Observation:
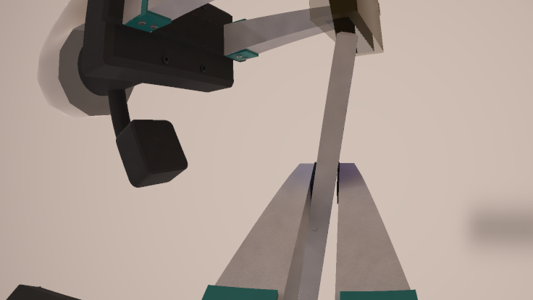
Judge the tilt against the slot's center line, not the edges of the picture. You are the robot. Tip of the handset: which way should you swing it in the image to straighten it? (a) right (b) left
b
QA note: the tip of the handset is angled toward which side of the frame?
Right
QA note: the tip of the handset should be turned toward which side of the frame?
Left
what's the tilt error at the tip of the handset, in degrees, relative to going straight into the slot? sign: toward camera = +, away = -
+3.4°
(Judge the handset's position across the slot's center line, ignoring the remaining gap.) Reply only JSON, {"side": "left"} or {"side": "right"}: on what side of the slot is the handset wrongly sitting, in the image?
{"side": "left"}
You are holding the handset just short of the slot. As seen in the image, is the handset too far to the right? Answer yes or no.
No
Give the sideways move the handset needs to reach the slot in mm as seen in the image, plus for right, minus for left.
+3 mm
